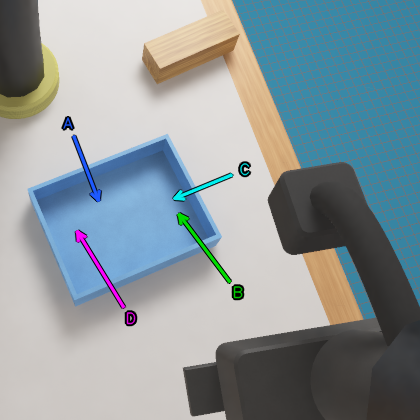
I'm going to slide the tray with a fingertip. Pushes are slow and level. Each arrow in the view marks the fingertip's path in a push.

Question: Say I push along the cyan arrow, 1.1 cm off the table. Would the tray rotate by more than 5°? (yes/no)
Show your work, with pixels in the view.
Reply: The push goes from (231, 175) to (174, 198).
In the view, it goes mostly left.
The center of mass is at (122, 219).
The push's line passes through the center of mass.
Pushing left, through the center of mass, slides it with almost no turn.
Answer: no
